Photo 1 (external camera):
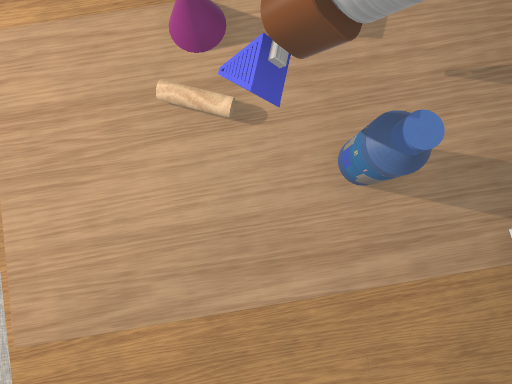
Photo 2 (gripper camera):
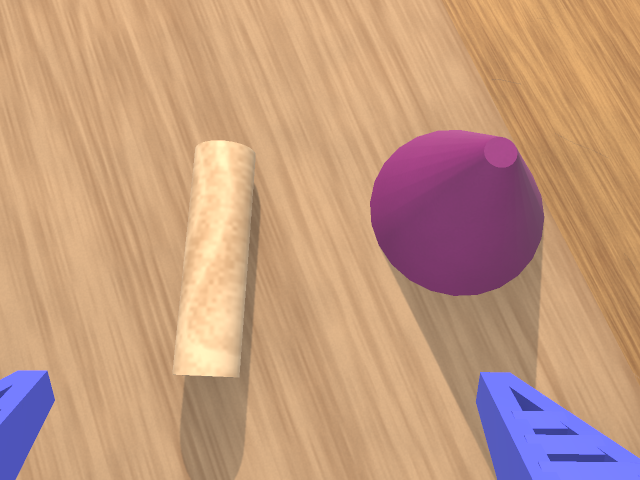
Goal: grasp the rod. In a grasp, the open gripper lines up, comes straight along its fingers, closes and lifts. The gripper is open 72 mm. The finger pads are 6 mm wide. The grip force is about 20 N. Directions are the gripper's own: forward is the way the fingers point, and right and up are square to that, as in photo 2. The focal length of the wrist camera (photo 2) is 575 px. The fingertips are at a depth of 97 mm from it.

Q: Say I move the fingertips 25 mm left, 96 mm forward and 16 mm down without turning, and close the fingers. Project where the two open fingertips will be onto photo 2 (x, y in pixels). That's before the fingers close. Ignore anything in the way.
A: [109, 231] and [326, 232]

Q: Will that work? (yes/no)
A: no

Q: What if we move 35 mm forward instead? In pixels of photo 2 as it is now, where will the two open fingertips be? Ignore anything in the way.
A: [118, 281] and [440, 282]
